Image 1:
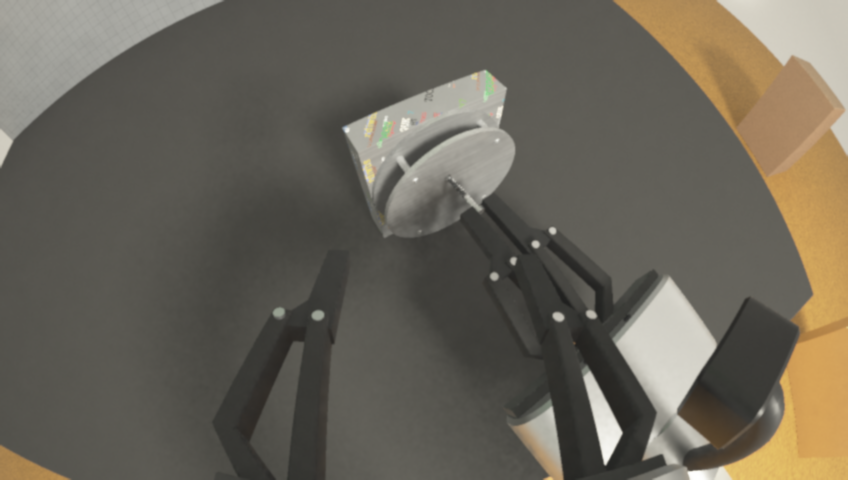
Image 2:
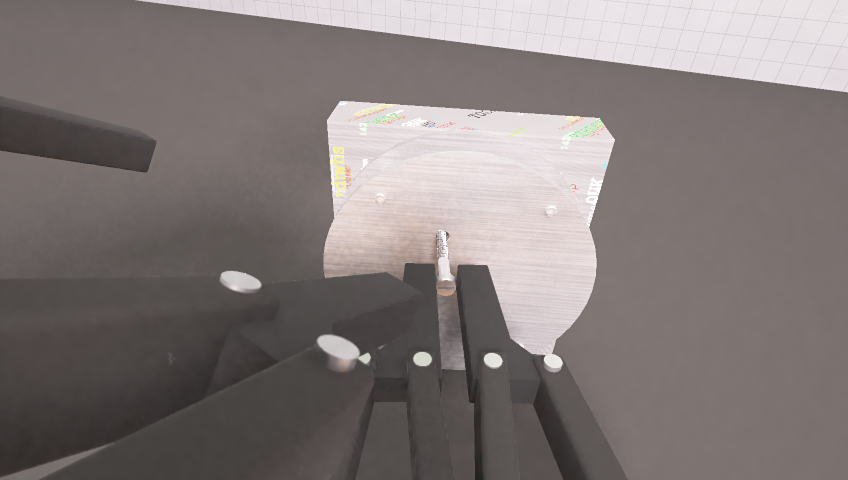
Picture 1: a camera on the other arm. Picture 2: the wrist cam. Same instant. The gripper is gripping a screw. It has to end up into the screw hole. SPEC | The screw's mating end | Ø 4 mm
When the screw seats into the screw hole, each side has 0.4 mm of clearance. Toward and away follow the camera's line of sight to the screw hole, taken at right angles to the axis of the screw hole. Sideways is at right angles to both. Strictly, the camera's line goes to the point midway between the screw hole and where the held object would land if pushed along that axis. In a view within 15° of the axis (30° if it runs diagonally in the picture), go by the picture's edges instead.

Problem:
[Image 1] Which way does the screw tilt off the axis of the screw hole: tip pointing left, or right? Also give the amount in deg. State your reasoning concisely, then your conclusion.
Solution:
Tip at (449,178)
30 mm back along its center line: (478,210)
If it were straight, that would be at (475,212)
The difference has a component of 3.7 px right
At about 1.58 px/mm, that's 3.7 / 1.58 = 2.3 mm
Its back end leans asin(2.3 / 30) = 4° that way, so its tip points left
Answer: left, 4 deg
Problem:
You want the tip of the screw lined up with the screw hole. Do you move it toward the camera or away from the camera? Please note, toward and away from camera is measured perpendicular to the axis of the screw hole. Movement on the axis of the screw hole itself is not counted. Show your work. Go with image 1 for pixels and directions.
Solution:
Image 1: tip at (449,178), screw hole at (447,177)
Image 2: tip at (441,234), screw hole at (443,236)
Let g be the gap along the axis, d the offset away from image 1's camera, and s the offset to the right in image 1
s ≈ 0.5 mm
In image 1 it looks 1.6 mm out along the axis: 0.88 g + 0.47 d = 1.6
In image 2 it looks -0.9 mm out along the axis: 0.56 g + 0.78 d - 0.3 s = -0.9
Solving: g = 3.8 mm, d = -3.7 mm
Answer: away
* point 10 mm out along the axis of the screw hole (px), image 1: (455,187)
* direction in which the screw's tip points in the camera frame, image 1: [-0.57, -0.73, 0.36]
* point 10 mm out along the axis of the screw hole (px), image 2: (442,251)
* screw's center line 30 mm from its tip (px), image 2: (445,284)
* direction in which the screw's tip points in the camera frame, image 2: [-0.02, -0.57, 0.82]
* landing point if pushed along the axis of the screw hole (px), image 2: (441,228)
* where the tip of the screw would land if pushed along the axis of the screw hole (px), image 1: (446,174)
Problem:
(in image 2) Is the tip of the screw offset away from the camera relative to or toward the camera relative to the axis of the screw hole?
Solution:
toward
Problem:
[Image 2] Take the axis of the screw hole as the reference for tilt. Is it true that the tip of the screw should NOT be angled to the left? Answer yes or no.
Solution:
yes
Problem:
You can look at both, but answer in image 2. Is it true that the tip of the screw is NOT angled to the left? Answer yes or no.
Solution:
no
